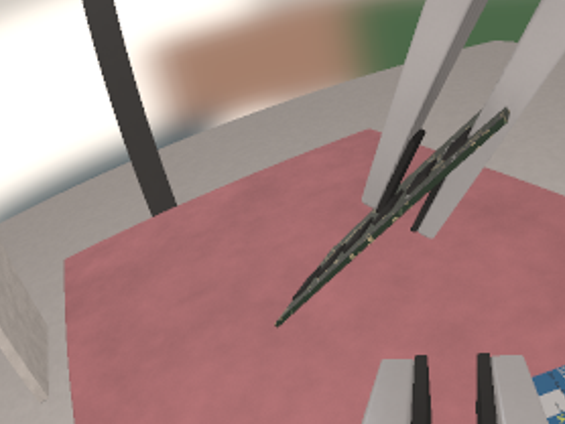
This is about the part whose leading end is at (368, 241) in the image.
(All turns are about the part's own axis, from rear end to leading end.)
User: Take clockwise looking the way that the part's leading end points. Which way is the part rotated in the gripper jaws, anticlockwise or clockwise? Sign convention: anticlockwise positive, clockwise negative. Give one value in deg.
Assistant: 19

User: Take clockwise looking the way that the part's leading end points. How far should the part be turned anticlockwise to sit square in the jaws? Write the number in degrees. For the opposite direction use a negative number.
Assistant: -19

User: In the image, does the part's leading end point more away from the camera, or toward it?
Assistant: Toward

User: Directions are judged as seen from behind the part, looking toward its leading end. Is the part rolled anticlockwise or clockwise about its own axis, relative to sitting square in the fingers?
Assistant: Anticlockwise

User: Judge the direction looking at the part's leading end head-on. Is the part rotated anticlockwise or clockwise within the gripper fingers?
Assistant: Clockwise
